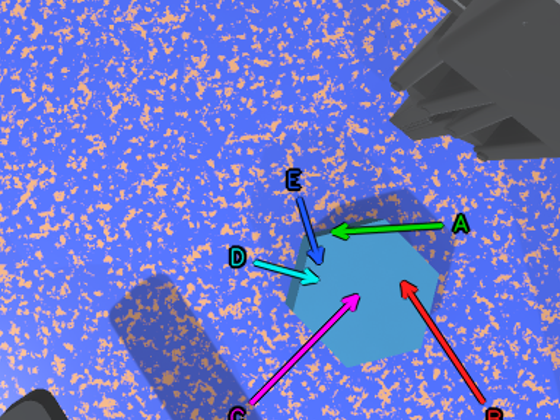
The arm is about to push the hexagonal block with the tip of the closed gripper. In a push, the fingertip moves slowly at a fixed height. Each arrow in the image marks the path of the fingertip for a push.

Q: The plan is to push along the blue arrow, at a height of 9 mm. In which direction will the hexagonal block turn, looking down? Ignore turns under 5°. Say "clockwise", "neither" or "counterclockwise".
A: counterclockwise
